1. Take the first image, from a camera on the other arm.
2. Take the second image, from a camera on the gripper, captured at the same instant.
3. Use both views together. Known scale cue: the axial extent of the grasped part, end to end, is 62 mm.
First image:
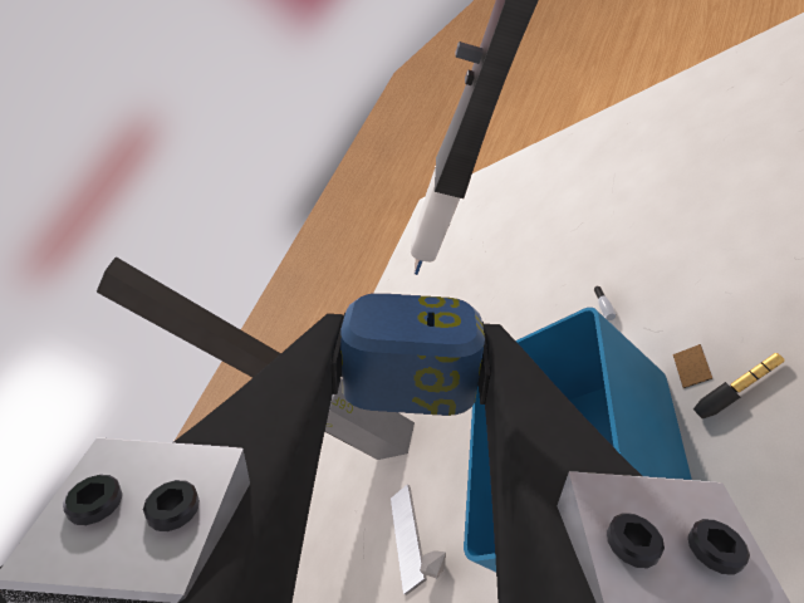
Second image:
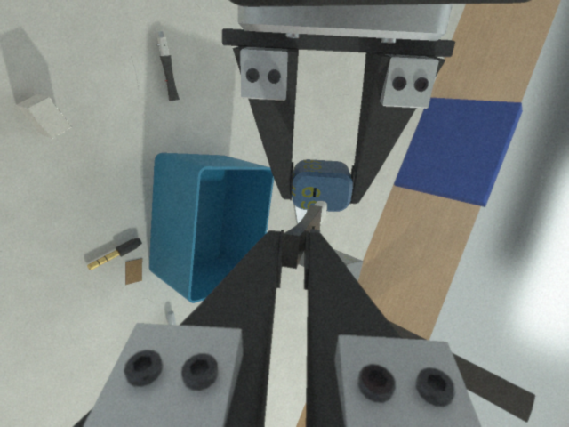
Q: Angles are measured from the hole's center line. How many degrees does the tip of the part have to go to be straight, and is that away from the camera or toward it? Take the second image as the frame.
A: 19°, toward the camera
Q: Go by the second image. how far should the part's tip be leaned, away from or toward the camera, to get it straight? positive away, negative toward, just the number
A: -19°
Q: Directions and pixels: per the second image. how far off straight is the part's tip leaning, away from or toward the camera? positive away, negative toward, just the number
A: +19°
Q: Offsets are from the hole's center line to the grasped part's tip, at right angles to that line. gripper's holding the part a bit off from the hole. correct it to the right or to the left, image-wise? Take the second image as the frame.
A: to the left
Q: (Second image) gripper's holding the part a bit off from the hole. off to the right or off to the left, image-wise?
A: to the right
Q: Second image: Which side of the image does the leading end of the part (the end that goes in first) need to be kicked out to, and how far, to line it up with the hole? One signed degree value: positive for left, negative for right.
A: 10°
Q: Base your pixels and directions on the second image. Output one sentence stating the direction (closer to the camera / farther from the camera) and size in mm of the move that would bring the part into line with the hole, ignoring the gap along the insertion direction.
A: Move it 2 mm closer to the camera.
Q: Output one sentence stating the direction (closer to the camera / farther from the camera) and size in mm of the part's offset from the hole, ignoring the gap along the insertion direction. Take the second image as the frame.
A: The part is 2 mm farther from the camera.
